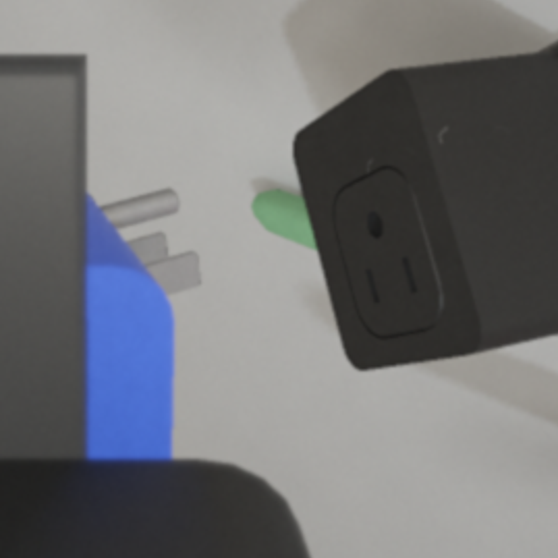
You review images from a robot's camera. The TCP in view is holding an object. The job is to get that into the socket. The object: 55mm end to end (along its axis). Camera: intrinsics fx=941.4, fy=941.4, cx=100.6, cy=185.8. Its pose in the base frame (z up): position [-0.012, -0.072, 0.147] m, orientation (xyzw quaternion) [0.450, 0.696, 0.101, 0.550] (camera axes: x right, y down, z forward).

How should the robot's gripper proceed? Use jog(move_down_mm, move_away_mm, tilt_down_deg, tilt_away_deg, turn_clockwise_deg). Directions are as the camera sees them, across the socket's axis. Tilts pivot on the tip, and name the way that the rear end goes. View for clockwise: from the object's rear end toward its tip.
jog(10.8, -0.8, -6, 0, -29)
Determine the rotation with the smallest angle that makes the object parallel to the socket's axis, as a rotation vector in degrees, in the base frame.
[5, -3, 0]
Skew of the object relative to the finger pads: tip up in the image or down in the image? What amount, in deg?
9 deg up
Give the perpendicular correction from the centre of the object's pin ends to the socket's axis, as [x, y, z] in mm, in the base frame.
[3.9, 8.2, 5.9]
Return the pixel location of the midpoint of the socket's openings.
(383, 254)
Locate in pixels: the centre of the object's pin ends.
(178, 230)
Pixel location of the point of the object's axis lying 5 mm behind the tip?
(153, 237)
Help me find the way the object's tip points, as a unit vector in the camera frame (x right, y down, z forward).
[0.92, -0.24, 0.32]
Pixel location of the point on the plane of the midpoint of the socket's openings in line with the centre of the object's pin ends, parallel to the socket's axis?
(369, 199)
